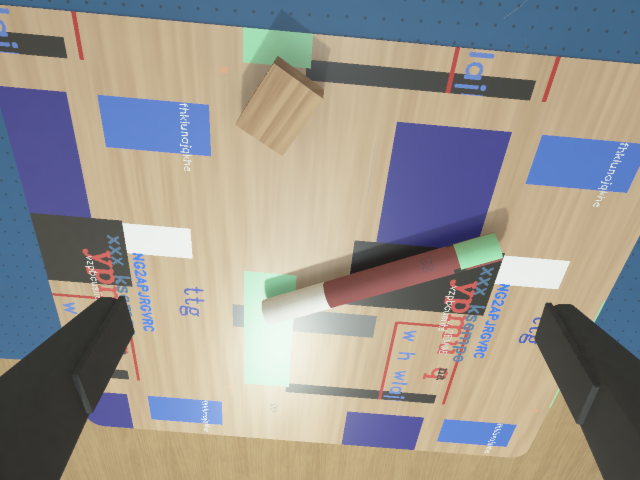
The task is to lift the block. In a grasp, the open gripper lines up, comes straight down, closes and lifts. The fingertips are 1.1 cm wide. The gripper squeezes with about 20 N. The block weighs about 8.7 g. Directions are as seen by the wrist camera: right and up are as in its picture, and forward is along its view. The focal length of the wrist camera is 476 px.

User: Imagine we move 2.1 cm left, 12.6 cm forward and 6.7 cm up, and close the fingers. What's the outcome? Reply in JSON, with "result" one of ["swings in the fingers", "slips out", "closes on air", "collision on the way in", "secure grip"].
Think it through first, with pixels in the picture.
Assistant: Open fingertips: (189, 138) and (375, 139)
Their height above the table: 0.9 cm
Way in: clear.
The fingers overlap it by 0.7 cm from their tips.
They meet a corner or a slope.
That's too steep for friction to hold.
Answer: {"result": "slips out"}
